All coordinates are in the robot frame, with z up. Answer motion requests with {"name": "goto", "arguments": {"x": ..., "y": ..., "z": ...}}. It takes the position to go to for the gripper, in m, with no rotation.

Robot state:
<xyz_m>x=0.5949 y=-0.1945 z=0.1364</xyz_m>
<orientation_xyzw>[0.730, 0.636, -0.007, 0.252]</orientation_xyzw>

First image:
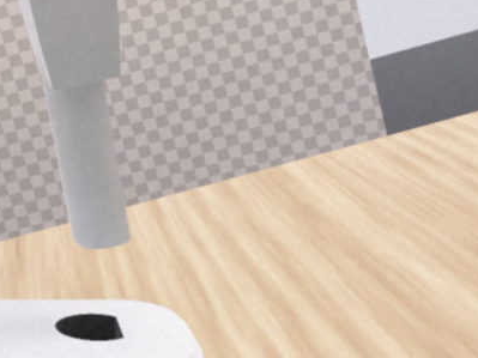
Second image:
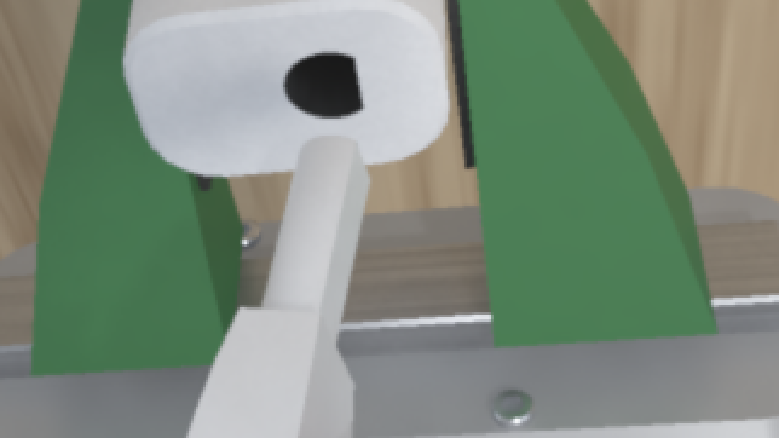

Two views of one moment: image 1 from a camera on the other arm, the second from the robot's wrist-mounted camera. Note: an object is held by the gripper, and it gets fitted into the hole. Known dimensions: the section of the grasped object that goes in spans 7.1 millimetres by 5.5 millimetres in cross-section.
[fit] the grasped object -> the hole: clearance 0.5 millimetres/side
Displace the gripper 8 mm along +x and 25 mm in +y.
{"name": "goto", "arguments": {"x": 0.6029, "y": -0.1695, "z": 0.1364}}
